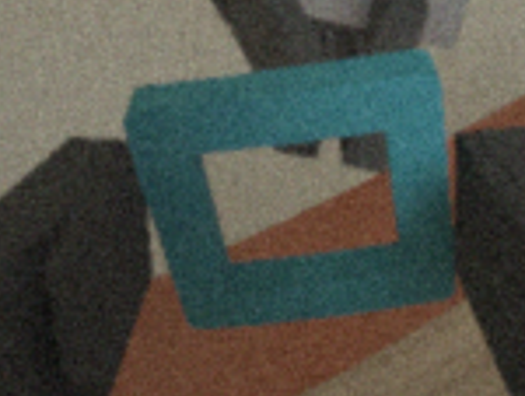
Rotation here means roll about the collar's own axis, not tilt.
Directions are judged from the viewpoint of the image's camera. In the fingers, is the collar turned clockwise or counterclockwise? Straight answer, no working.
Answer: counterclockwise

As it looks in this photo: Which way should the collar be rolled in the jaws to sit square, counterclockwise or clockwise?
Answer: clockwise

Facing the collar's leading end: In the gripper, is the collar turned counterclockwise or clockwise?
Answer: clockwise
